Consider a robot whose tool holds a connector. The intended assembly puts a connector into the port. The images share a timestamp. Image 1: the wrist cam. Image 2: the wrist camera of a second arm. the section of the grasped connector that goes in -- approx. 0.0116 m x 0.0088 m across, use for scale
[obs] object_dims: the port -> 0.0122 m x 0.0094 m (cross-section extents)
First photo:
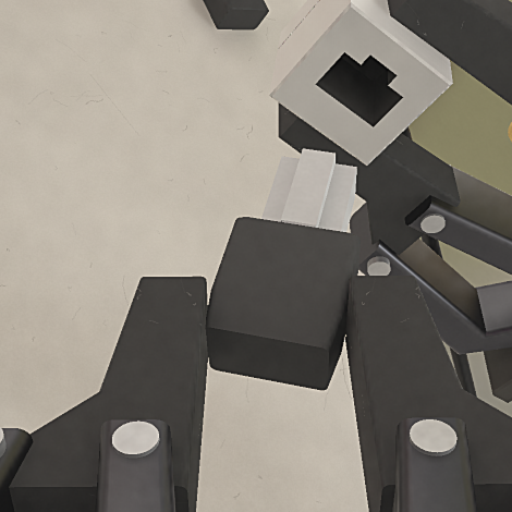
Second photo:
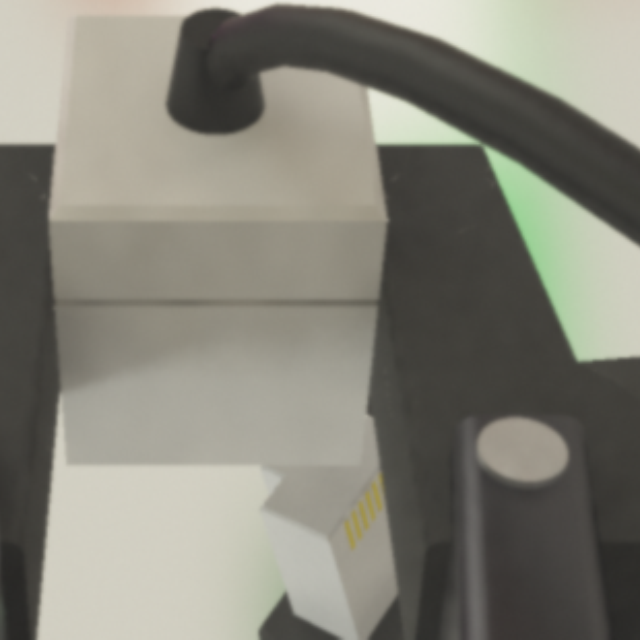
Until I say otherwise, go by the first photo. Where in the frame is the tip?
x=319, y=175

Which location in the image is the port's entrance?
x=359, y=90

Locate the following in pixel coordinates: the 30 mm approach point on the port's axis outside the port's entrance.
x=355, y=204

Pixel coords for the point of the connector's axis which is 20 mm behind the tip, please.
x=290, y=275

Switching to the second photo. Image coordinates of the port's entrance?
x=211, y=356

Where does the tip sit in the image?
x=333, y=468

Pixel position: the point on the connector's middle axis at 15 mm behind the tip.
x=365, y=578

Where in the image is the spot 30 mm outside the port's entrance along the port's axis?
x=207, y=595

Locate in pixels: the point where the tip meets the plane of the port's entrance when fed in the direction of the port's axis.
x=343, y=361

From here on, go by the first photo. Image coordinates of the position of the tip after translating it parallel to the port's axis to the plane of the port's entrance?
x=323, y=133

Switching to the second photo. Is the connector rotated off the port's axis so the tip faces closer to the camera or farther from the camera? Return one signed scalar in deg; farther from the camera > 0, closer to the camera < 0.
-1

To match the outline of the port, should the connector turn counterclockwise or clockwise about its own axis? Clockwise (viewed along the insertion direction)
Clockwise

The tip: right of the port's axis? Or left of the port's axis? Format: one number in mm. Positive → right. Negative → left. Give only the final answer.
+9.7

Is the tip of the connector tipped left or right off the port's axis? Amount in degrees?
14 deg left

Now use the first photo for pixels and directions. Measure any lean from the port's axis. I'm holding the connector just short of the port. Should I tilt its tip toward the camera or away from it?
Away from the camera.

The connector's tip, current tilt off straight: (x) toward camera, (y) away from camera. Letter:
x
